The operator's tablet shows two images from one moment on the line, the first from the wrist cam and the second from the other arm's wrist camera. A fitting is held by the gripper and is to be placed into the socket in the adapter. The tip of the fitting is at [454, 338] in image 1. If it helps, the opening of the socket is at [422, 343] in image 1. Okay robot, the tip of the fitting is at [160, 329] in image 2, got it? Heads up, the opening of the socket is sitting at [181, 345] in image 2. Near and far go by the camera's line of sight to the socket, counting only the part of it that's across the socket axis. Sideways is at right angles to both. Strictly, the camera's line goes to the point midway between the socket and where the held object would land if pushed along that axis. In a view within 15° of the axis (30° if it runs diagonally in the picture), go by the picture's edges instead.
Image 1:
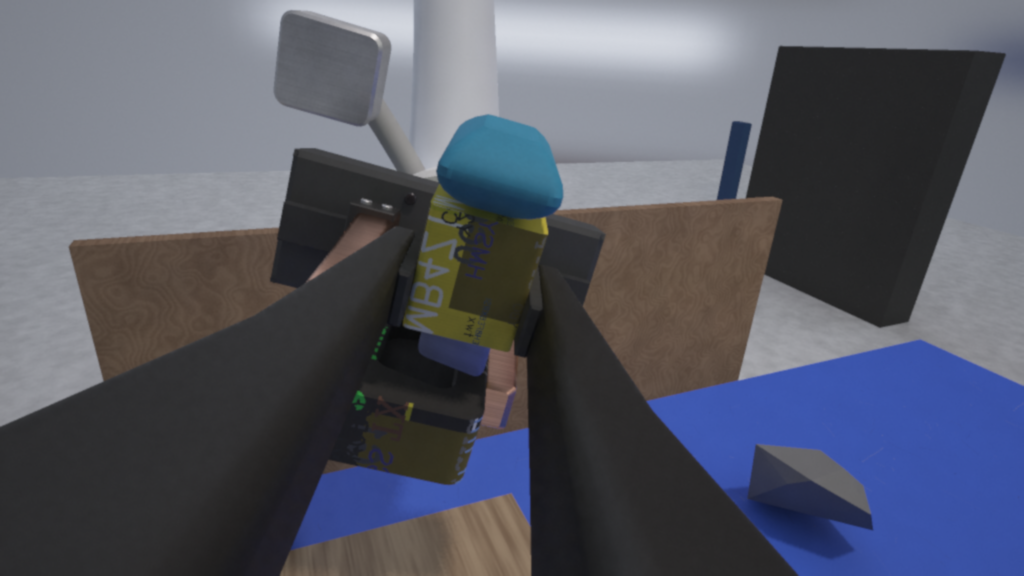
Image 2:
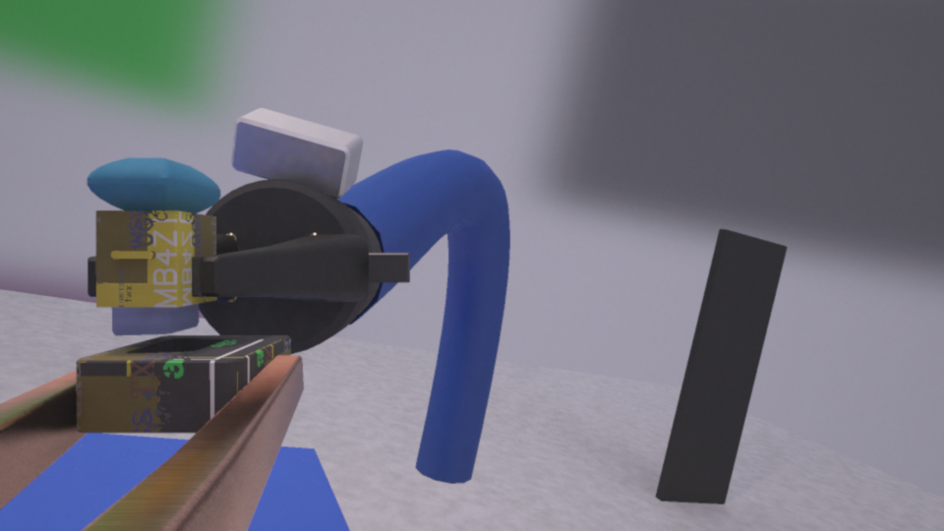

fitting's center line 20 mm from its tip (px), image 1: [478, 249]
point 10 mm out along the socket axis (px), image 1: [433, 301]
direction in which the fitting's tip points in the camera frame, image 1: [-0.27, 0.88, 0.39]
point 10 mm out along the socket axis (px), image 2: [181, 306]
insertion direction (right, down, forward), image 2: [0.00, 1.00, 0.02]
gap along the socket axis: 0.38 cm
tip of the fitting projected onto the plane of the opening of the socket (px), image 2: [160, 344]
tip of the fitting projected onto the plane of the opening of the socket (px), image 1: [449, 353]

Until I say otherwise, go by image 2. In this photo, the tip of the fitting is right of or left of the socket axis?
left

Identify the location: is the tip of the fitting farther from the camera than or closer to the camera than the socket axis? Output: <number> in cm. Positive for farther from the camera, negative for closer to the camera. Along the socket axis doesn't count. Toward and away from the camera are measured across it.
0.37

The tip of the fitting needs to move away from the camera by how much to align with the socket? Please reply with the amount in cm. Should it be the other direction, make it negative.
-0.37

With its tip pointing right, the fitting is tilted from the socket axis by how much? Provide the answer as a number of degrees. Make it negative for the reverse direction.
-0.1
